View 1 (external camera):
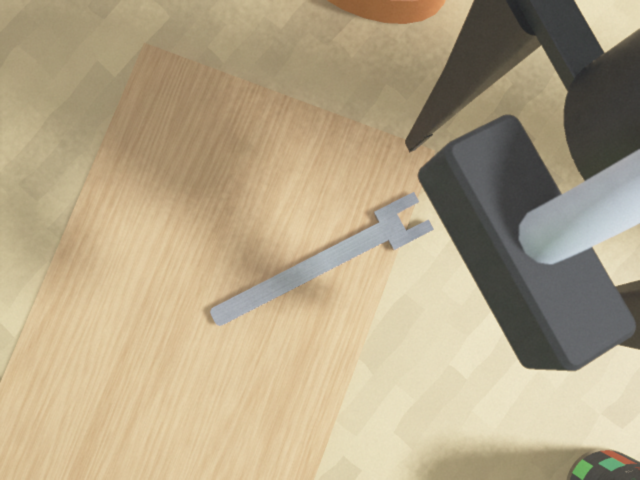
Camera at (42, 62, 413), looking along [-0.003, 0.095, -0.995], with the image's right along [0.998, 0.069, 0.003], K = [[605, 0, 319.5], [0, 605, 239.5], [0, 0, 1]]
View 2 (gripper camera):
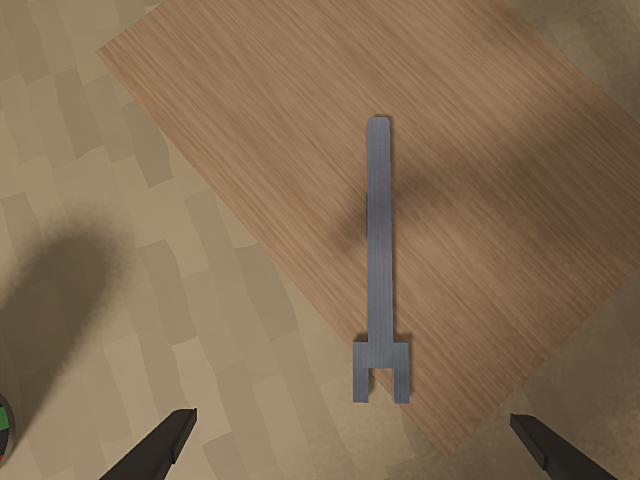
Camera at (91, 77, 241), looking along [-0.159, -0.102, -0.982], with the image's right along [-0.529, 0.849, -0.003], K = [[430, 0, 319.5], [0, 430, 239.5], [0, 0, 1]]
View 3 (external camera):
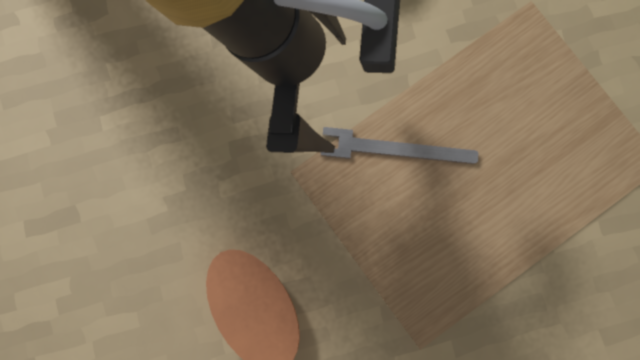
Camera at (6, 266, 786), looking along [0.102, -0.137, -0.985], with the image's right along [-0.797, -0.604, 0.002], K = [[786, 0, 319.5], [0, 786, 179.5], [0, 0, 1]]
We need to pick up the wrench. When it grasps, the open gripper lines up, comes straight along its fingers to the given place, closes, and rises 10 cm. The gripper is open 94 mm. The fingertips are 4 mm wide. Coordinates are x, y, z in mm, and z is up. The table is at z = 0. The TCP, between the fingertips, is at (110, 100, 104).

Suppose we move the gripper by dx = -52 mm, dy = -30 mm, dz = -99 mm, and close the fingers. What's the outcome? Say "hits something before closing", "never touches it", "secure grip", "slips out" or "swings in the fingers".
secure grip

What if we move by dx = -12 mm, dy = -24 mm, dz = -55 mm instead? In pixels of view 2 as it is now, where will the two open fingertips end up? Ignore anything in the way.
(203, 331) and (418, 335)

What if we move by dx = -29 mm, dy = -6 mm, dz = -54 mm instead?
(259, 321) and (474, 325)
